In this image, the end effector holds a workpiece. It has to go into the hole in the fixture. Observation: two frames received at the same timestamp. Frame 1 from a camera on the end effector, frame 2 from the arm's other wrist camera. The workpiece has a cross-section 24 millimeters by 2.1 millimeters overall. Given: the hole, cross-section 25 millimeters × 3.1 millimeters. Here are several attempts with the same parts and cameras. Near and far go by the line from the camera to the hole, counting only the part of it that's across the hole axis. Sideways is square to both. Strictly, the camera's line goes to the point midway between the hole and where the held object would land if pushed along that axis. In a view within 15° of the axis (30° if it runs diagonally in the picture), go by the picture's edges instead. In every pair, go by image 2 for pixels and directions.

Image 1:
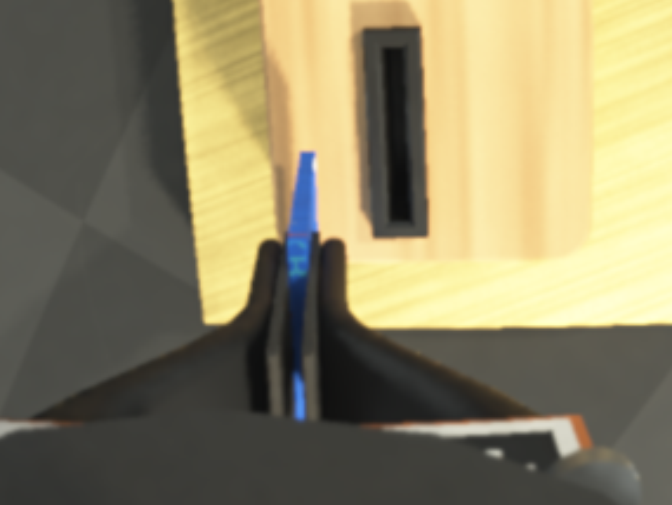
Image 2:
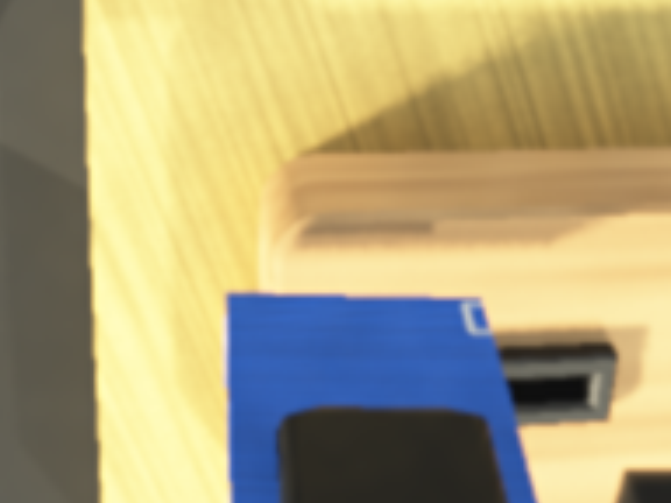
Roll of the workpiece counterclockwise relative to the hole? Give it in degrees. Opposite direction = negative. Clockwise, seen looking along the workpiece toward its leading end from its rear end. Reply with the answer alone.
-2.0

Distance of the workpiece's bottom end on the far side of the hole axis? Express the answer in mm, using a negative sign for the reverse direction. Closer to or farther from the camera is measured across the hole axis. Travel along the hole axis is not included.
-16

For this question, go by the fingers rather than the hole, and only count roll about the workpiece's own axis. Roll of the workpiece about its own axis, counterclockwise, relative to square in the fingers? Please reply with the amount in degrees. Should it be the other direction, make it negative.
0.0
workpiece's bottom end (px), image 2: (353, 302)
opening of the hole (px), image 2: (473, 397)

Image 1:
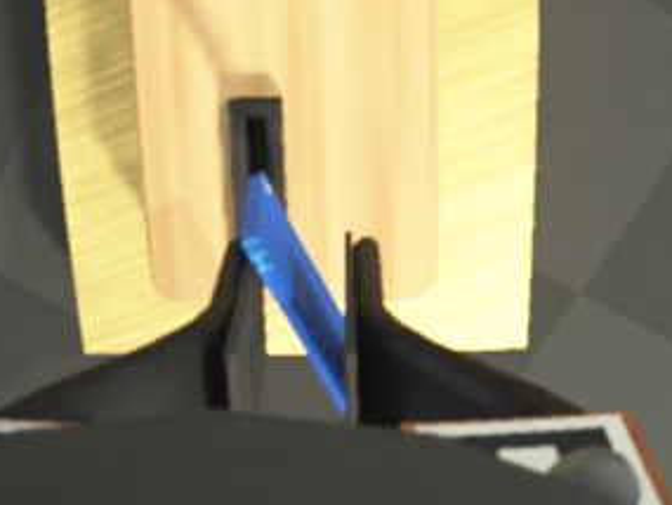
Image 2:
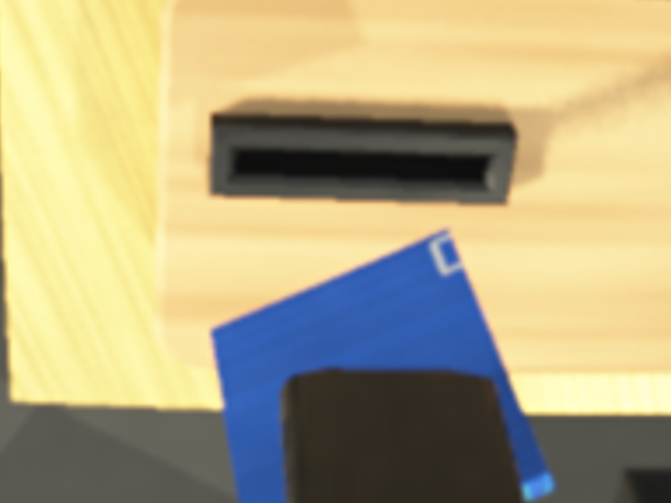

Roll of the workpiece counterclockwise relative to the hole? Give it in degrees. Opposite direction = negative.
26.5

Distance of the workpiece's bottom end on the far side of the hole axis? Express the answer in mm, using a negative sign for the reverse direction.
5

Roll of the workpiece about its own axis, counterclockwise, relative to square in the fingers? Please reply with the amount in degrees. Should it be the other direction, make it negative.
26.7
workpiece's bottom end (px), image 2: (331, 285)
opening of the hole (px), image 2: (363, 168)
